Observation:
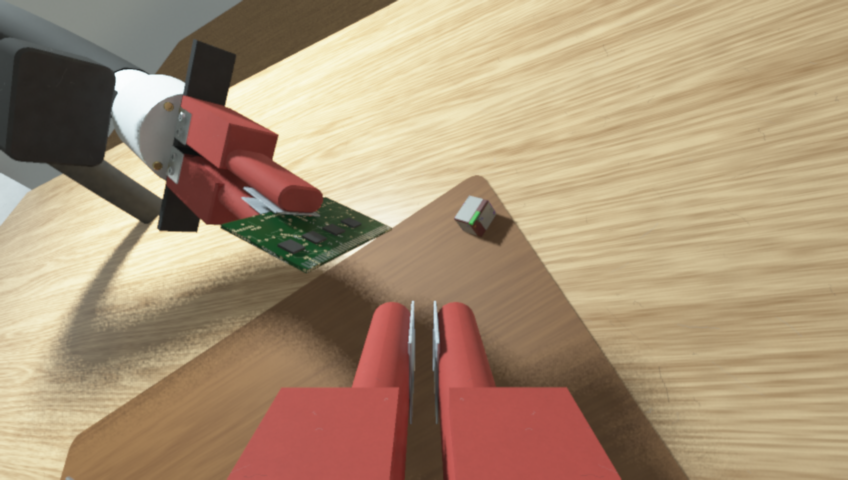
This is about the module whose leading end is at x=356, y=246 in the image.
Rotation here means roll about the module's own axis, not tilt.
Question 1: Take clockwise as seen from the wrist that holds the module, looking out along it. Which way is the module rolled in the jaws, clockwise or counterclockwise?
clockwise

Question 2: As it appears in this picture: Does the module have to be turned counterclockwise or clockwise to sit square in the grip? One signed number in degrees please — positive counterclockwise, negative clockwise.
-7

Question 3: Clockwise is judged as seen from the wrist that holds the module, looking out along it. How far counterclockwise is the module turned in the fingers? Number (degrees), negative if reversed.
-7

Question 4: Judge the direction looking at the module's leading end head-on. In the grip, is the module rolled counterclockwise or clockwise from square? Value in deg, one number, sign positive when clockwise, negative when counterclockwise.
-7
